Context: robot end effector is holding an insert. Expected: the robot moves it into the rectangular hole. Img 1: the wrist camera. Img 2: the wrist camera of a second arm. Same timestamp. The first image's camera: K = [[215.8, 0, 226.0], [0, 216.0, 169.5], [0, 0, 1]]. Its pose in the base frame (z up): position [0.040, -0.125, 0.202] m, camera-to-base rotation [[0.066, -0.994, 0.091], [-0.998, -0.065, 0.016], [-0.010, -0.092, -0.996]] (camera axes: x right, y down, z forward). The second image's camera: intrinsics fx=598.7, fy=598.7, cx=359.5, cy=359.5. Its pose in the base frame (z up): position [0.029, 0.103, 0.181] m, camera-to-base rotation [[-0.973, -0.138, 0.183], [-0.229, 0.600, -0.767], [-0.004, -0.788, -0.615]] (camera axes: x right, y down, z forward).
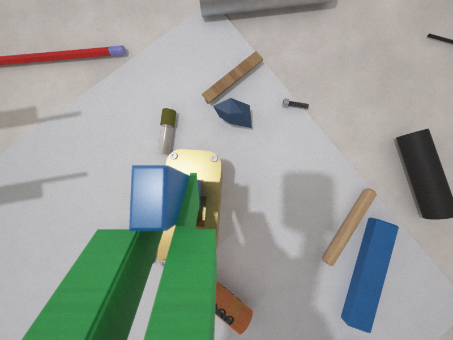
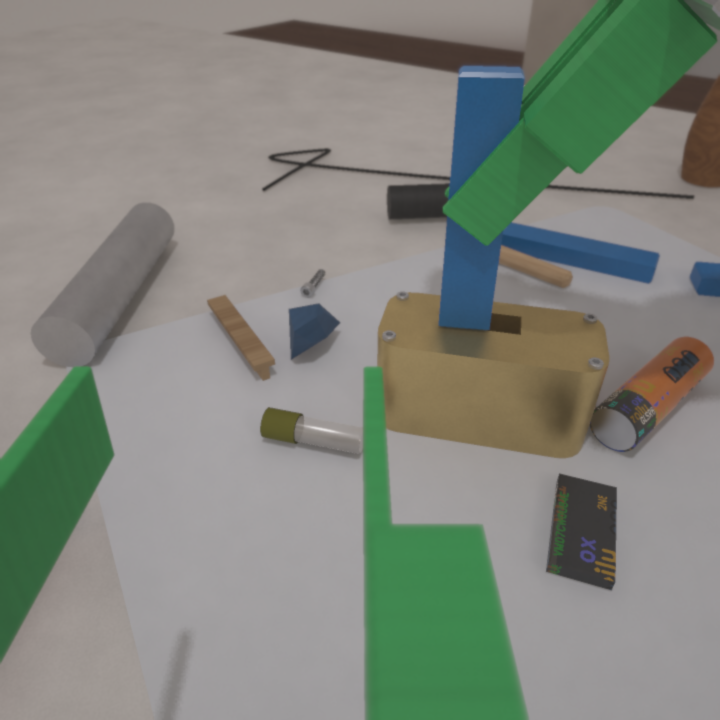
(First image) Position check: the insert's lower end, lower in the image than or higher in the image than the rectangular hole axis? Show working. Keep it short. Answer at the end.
Leading end at [193, 194], rectangular hole at [196, 211]
Gap along the axis ≈ 0.3 mm
Pushed straight in, it lands at [193, 194]
Its miss has a component of 16.6 px up in the image
Scale that way ≈ 1.4 px/mm
Offset = 16.6 / 1.4 = 11.9 mm
Answer: Higher
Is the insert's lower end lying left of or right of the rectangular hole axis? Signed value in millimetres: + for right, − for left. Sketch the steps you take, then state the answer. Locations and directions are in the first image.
Leading end at [193, 194], rectangular hole at [196, 211]
Gap along the axis ≈ 0.3 mm
Pushed straight in, it lands at [193, 194]
Its miss has a component of 3.6 px left
Scale that way ≈ 1.38 px/mm
Offset = 3.6 / 1.38 = 2.6 mm
Answer: -2.6
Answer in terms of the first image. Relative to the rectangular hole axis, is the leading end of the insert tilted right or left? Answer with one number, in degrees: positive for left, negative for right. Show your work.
Leading end at [193, 194]
50 mm back along its center line: [178, 195]
If it were straight, that would be at [176, 196]
The difference has a component of 1.8 px right
At about 2.02 px/mm, that's 1.8 / 2.02 = 0.9 mm
Its rear end leans asin(0.9 / 50) = 1° that way, so its leading end points left
Answer: +1
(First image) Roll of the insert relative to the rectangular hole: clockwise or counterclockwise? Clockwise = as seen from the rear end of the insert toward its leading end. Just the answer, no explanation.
Counterclockwise
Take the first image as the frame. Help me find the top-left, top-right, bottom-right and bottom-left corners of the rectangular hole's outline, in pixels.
[188, 195], [206, 196], [204, 227], [186, 225]
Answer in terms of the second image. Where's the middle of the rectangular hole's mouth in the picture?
[493, 322]
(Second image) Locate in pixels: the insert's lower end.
[463, 322]
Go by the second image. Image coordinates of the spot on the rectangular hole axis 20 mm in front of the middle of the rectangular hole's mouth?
[500, 278]
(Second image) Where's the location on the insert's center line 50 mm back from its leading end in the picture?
[476, 202]
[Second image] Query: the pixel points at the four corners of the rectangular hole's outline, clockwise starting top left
[468, 310], [521, 316], [520, 334], [465, 327]
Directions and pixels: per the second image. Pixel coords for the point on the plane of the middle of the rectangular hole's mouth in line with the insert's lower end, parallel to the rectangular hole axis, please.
[463, 323]
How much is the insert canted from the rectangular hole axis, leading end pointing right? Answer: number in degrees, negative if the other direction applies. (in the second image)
+1
